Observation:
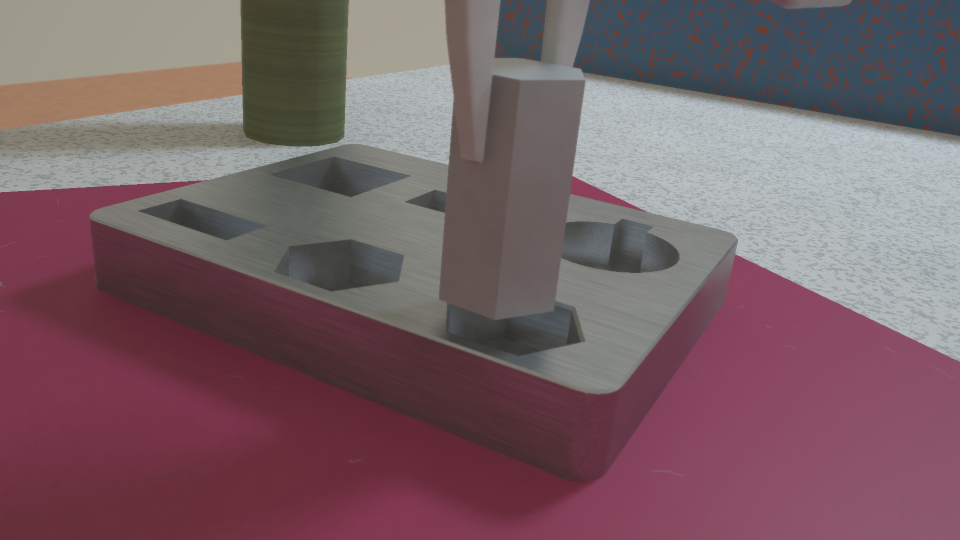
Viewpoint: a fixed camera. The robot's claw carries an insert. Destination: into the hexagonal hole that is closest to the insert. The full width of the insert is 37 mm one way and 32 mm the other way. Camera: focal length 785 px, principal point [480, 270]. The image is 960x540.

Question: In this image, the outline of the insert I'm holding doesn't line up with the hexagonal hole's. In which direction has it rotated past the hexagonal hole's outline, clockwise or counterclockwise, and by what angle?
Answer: Clockwise, 4.1°.
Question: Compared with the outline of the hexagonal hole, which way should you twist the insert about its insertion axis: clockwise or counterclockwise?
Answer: Twist it counterclockwise.
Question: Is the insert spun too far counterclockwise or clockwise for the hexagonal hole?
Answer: Clockwise
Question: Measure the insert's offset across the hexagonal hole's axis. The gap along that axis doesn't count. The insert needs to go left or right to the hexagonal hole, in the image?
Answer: Right
